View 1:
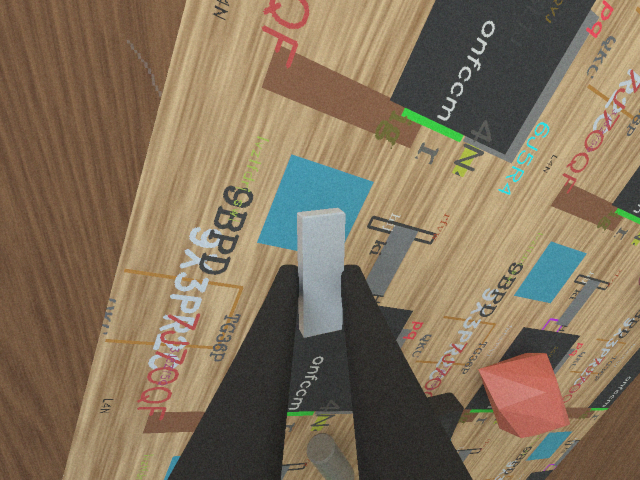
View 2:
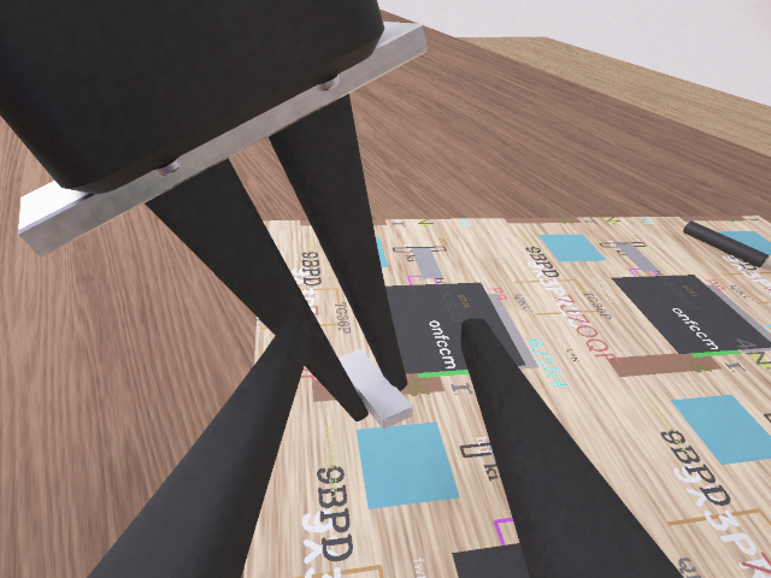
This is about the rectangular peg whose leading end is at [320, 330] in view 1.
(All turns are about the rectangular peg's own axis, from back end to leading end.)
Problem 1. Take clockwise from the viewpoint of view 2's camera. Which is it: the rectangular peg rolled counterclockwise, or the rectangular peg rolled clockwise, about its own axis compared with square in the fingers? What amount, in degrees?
Clockwise, 20.5 deg
